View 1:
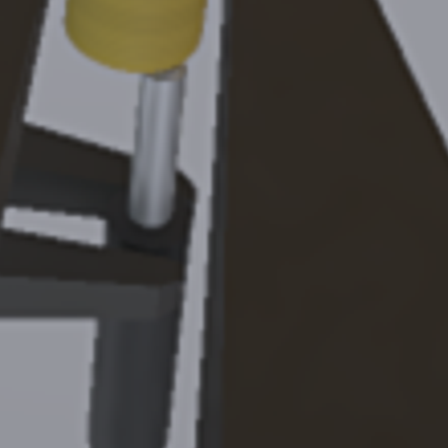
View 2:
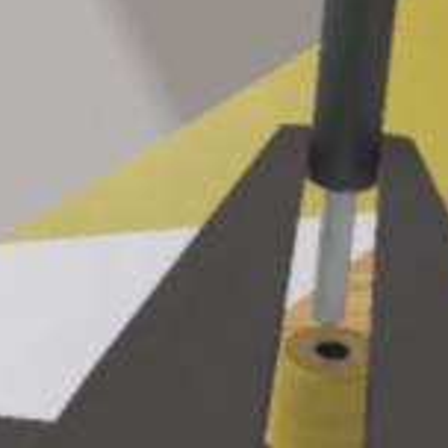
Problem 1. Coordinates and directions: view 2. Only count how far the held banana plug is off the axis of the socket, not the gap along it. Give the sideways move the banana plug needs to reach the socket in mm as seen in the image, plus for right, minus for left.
+1.0 mm

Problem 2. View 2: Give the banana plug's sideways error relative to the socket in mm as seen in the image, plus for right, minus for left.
-1.0 mm

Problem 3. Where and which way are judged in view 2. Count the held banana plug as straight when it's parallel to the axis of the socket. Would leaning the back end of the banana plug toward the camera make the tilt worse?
No

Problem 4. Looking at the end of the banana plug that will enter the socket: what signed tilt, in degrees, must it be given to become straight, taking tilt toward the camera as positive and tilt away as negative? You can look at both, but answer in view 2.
-2°

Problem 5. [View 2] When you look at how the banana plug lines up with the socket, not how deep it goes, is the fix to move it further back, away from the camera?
No

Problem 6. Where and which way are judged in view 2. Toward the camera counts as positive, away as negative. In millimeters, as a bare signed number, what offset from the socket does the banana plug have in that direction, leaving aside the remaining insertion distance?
-3.2
